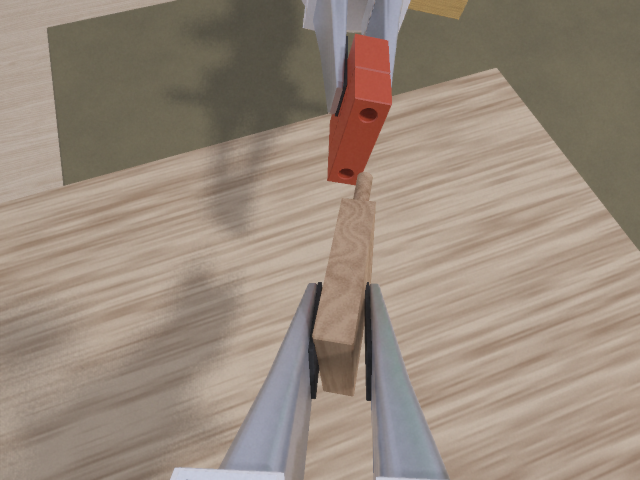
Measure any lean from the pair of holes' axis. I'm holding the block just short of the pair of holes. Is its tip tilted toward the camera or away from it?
Away from the camera.
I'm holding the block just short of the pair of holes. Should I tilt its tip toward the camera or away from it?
Toward the camera.
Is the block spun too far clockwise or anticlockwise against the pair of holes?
anticlockwise
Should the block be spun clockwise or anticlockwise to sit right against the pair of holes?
clockwise
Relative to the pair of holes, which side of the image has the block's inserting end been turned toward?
Right
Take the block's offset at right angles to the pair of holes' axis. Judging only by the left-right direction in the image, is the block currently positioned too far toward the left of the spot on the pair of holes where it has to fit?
No
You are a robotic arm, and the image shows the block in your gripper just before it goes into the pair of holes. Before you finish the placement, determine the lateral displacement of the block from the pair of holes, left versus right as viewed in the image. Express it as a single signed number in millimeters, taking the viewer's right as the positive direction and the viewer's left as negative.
+2.9 mm
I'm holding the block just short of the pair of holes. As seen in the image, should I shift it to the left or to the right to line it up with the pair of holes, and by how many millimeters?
To the left, 2.9 mm
